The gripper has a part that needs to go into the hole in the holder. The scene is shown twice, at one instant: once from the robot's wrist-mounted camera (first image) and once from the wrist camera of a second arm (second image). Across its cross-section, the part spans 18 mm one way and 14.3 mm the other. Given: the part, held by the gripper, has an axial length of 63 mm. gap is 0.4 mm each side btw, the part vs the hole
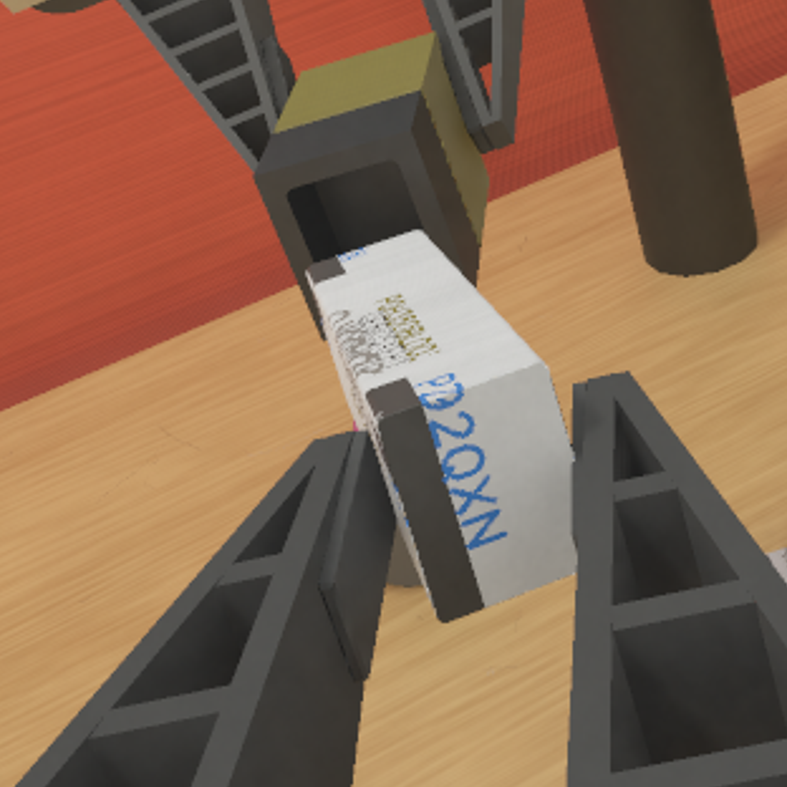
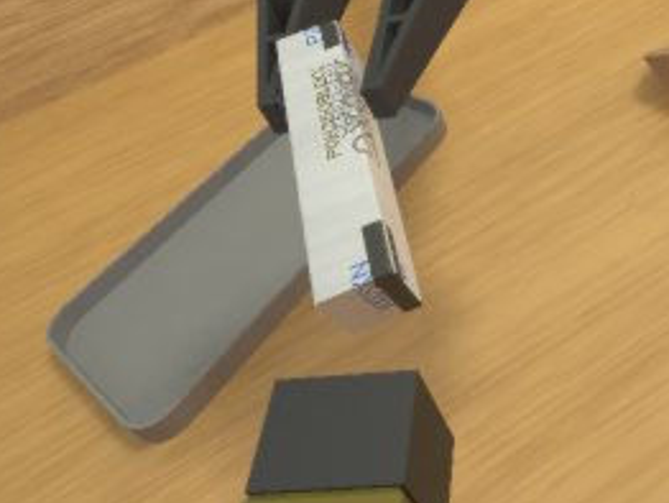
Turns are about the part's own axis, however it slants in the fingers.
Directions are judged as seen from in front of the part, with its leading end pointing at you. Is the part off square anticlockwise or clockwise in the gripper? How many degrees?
clockwise, 2°

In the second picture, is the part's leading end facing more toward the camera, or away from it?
toward
